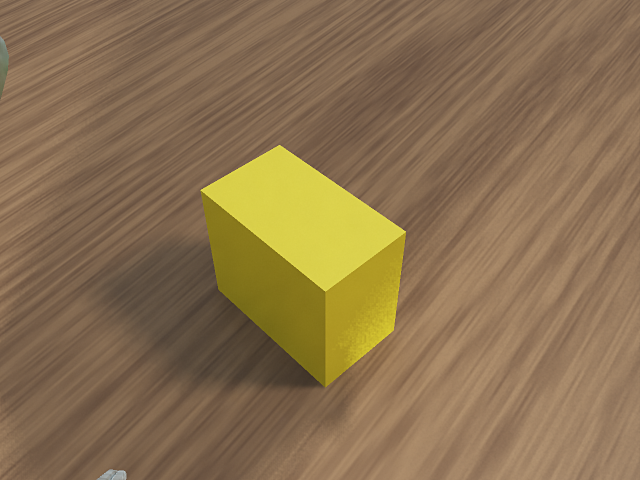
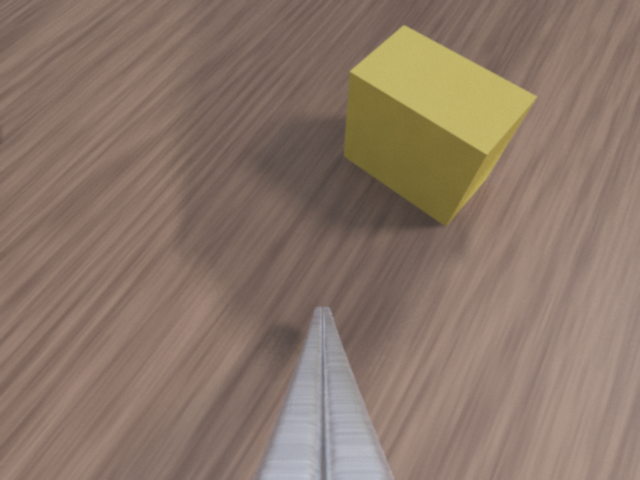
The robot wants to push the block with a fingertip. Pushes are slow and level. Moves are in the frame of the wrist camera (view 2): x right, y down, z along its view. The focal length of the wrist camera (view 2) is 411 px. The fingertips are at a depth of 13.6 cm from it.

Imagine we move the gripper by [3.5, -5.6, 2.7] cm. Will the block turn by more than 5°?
No.
